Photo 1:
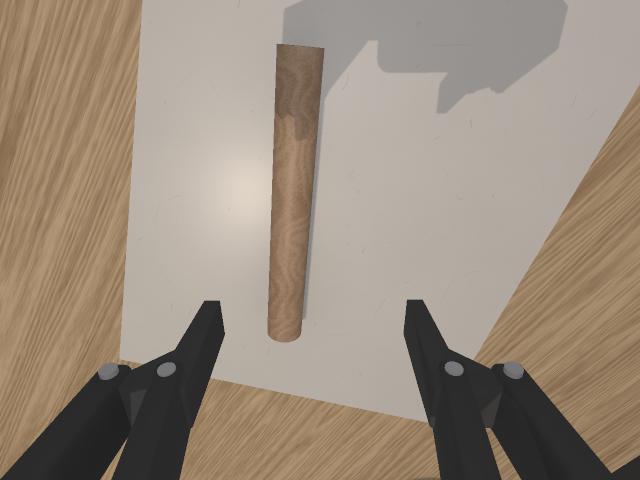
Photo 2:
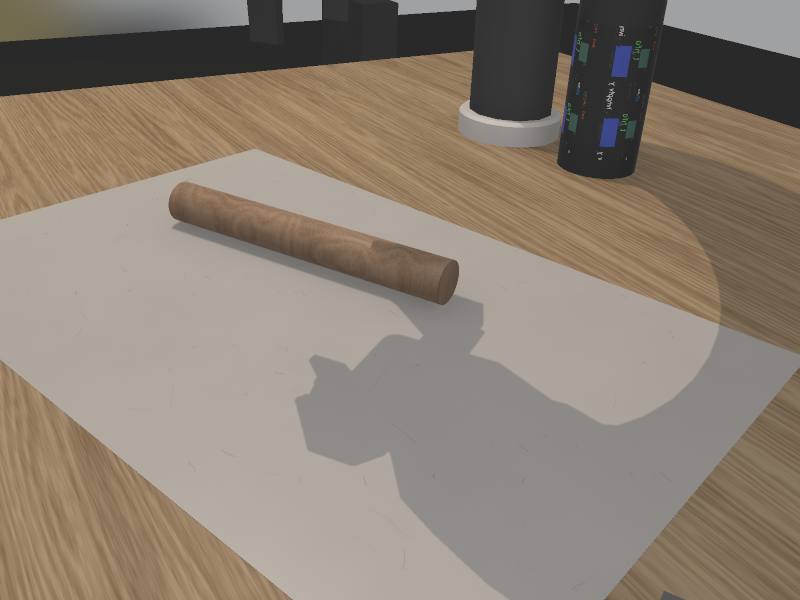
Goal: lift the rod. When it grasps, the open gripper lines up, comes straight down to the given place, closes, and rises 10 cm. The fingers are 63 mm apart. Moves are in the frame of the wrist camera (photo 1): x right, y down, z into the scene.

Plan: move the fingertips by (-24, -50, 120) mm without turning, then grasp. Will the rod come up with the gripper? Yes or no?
Yes
